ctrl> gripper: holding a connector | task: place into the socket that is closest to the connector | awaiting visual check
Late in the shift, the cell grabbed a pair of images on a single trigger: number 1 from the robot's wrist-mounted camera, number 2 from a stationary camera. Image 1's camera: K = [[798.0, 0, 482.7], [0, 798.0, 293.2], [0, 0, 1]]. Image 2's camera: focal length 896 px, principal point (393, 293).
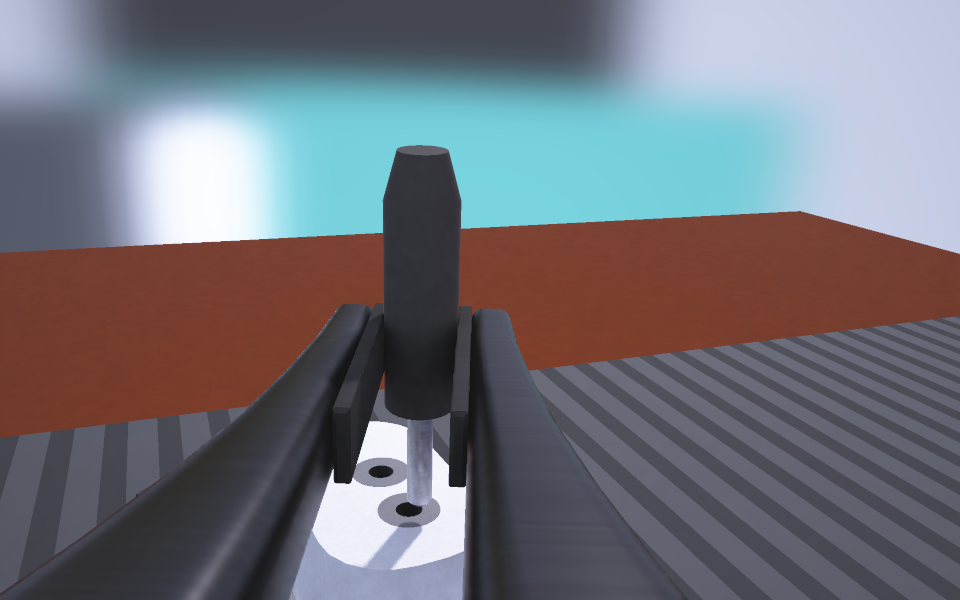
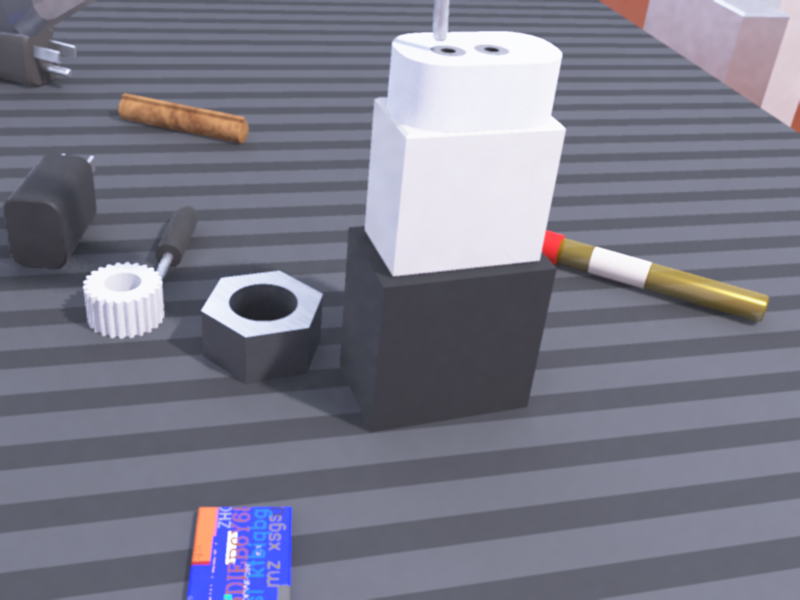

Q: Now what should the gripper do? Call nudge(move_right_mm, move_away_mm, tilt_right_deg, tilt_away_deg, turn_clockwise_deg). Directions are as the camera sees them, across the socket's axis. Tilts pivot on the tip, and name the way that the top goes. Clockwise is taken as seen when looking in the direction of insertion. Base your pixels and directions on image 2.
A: nudge(2.7, 1.7, 4, 0, 0)
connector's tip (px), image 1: (419, 501)
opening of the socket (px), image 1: (409, 509)
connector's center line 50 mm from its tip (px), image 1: (422, 198)
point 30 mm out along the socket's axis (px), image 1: (410, 339)
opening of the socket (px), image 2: (448, 50)
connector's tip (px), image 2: (439, 40)
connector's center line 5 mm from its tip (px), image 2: (440, 21)
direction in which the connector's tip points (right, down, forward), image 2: [-0.02, 0.85, 0.53]
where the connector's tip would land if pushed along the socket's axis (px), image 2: (438, 51)
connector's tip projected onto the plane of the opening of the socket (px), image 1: (419, 518)
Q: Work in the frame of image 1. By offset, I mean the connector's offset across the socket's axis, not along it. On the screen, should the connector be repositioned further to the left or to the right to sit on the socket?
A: It should be repositioned further to the left.
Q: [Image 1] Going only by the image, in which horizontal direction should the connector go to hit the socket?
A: Leftward
